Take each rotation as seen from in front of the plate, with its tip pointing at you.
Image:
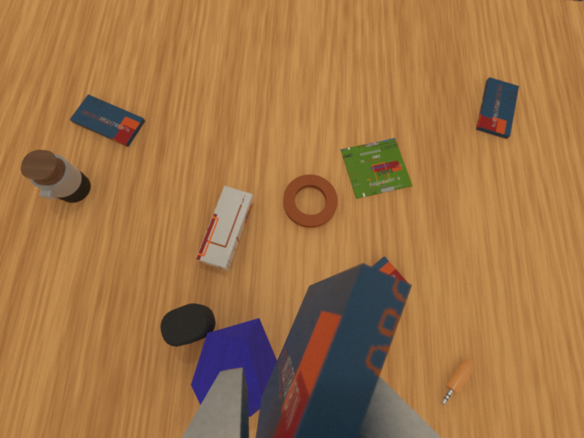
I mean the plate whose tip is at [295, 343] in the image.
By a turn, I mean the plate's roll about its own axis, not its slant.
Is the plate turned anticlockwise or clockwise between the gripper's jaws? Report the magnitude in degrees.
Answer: anticlockwise, 32°
